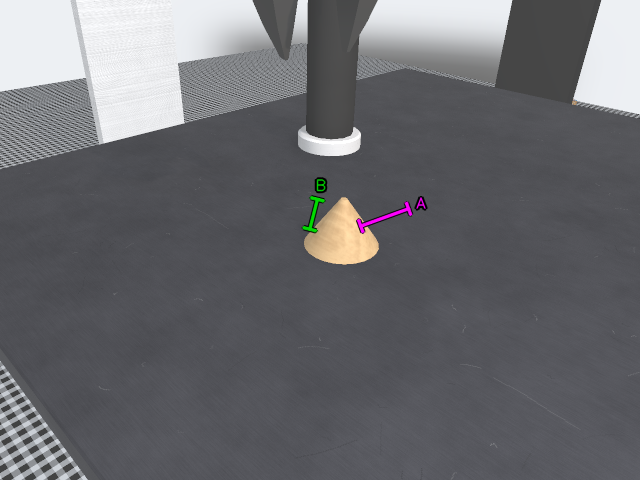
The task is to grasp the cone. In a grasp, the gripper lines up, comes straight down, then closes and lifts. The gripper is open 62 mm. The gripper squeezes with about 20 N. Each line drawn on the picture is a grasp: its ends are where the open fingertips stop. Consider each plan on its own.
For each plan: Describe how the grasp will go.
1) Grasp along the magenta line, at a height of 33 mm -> The fingers miss it, and close on air.
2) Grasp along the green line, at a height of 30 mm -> The fingers miss it, and close on air.
